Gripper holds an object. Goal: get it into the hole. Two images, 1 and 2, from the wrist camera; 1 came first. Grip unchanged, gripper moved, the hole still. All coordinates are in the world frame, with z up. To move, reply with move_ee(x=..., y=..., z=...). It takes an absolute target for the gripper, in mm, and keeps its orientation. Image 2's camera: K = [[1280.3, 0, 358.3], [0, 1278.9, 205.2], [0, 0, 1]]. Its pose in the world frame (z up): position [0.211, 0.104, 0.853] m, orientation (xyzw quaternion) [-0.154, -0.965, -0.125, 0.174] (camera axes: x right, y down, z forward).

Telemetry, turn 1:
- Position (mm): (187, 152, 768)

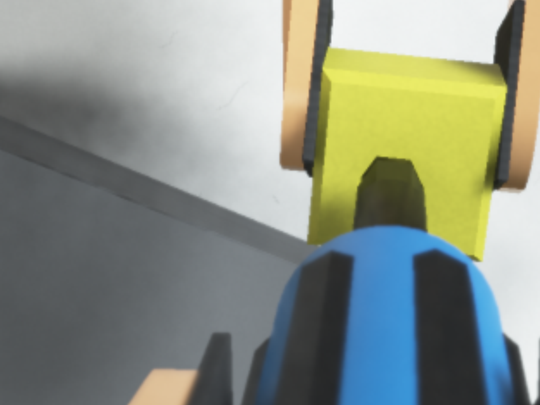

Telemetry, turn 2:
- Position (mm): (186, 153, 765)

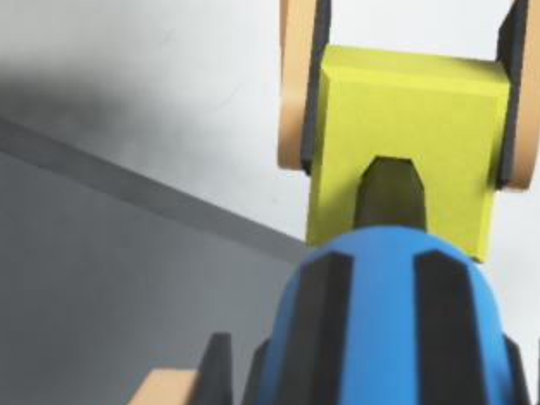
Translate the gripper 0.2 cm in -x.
move_ee(x=184, y=153, z=765)
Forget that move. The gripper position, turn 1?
(187, 152, 768)
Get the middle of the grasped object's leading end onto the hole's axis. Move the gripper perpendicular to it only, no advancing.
move_ee(x=186, y=153, z=765)
